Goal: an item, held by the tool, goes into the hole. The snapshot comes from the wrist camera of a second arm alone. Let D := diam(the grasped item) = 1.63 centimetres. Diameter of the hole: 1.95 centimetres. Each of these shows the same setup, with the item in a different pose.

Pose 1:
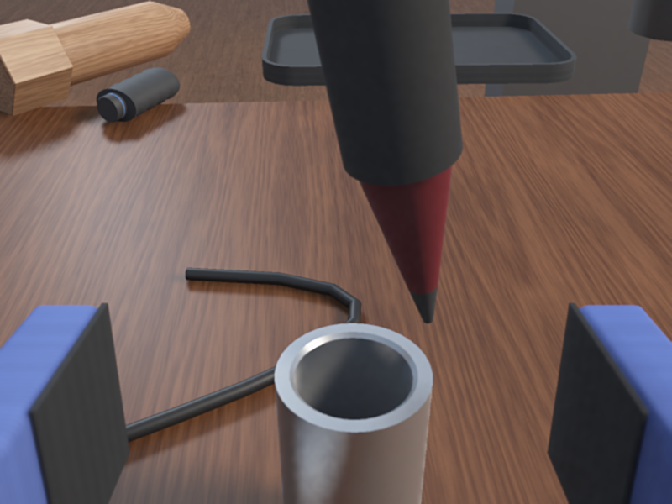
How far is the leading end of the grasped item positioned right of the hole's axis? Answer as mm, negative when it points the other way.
+11.6

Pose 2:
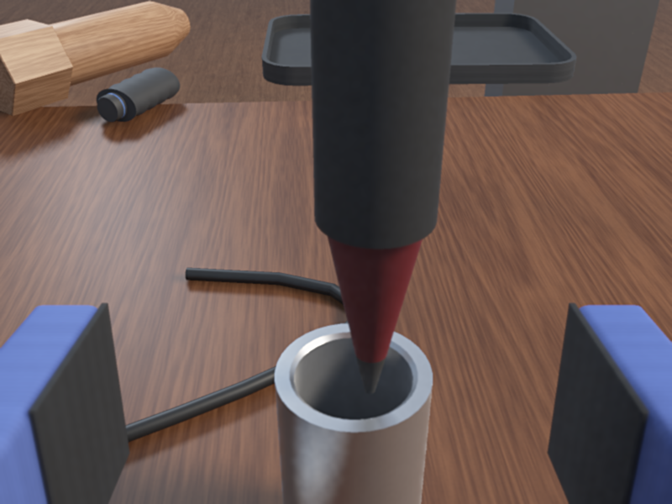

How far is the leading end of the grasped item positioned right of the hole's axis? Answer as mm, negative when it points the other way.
+2.7
